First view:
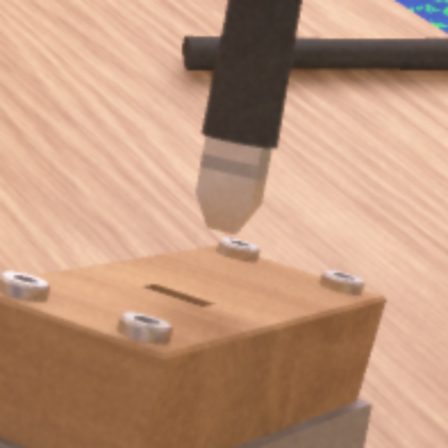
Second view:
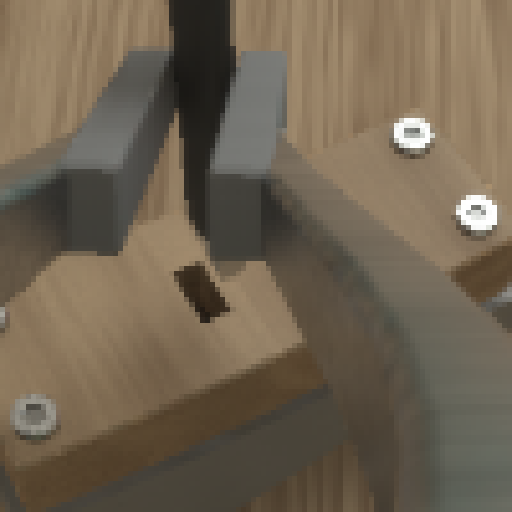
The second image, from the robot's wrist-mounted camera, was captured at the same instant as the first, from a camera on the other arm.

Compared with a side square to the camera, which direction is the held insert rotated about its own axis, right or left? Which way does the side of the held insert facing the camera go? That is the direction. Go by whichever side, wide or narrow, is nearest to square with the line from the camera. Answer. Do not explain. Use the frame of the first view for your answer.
Left
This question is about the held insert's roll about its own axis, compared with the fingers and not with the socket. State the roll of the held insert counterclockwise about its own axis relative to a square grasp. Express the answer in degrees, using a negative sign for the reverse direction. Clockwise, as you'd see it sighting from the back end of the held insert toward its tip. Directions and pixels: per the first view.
29
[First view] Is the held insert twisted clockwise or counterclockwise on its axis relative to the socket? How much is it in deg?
3° clockwise
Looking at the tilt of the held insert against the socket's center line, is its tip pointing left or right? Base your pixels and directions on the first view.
Right
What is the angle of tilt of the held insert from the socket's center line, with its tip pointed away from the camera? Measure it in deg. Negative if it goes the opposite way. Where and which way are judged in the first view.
0
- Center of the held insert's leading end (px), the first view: (222, 230)
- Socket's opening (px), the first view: (178, 295)
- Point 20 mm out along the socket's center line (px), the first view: (216, 147)
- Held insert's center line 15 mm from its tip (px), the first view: (243, 116)
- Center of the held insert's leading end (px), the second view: (221, 269)
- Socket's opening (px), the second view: (201, 292)
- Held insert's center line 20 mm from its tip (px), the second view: (213, 174)
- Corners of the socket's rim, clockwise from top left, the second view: (171, 273), (200, 261), (232, 311), (202, 324)
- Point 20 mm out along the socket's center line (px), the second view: (200, 211)
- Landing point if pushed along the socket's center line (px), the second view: (221, 305)
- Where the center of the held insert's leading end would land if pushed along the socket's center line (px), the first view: (204, 301)
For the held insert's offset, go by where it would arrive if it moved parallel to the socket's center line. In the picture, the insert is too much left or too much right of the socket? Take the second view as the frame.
Too much right
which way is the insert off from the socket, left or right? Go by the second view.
right
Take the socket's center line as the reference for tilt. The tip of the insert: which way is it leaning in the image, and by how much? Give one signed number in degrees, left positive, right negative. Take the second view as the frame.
-3°
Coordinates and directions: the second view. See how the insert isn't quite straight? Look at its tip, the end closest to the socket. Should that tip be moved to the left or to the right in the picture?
Left
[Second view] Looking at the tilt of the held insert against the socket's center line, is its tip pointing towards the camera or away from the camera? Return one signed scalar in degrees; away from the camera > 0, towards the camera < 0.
-3
